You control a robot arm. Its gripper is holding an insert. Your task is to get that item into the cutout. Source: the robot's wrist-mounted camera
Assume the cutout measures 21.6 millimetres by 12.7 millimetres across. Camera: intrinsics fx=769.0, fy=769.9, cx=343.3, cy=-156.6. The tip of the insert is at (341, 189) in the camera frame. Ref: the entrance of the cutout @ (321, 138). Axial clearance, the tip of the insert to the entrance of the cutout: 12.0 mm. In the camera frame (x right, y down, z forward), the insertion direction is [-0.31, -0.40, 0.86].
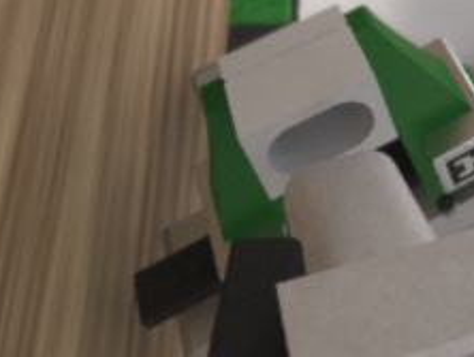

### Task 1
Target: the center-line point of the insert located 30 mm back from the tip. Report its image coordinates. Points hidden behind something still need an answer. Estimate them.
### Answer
(386, 300)
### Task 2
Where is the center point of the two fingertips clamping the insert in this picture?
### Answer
(425, 284)
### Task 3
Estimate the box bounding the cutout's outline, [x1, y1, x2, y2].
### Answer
[268, 101, 374, 174]
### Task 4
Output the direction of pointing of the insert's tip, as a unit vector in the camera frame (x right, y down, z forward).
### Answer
[-0.21, -0.08, 0.97]
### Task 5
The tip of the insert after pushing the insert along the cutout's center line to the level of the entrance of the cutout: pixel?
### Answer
(322, 139)
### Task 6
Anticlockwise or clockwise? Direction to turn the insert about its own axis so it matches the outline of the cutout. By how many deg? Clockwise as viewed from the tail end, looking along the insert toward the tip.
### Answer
anticlockwise, 13.9°
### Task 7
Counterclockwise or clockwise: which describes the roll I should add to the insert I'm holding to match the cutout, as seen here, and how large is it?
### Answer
Counterclockwise, 13.9°.
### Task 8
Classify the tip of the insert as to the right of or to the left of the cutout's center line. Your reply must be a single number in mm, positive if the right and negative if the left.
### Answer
0.0
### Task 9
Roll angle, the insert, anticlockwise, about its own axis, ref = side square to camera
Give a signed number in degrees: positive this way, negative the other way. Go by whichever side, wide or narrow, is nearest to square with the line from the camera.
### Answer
-12.1
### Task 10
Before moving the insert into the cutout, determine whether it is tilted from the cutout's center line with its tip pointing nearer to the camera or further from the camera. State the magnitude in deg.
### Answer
further, 20.8°
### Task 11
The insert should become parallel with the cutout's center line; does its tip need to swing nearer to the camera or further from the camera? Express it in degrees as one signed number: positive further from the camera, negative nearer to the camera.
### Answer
-20.8
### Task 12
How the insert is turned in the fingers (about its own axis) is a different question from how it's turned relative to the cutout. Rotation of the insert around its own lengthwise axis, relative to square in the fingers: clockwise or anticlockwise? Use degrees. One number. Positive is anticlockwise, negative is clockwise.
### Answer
5.0
